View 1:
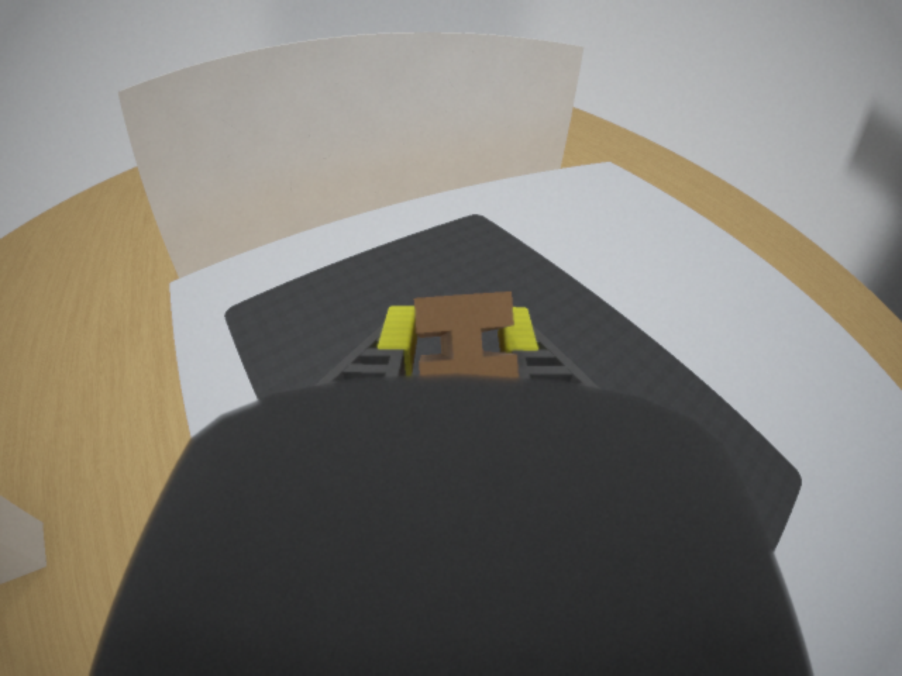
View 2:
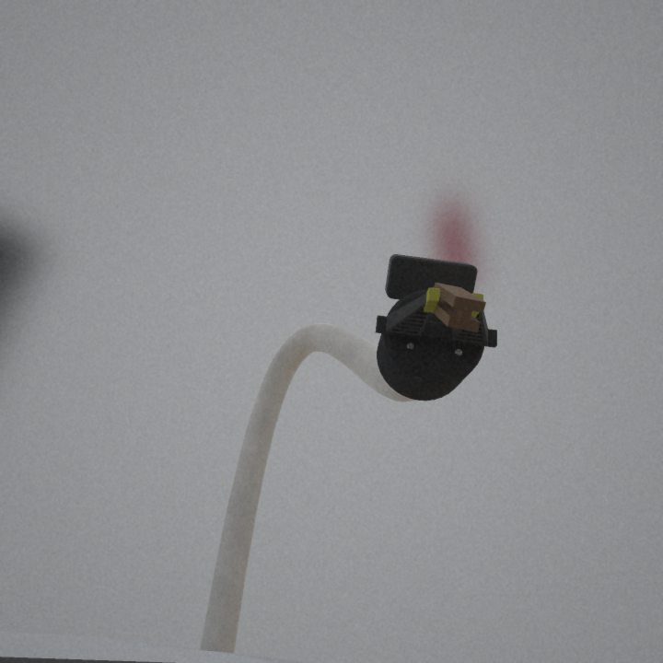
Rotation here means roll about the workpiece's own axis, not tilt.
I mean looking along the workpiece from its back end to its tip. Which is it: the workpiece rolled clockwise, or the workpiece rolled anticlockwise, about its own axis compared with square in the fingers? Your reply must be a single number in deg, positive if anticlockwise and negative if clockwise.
5
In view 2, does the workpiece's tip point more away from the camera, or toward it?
toward
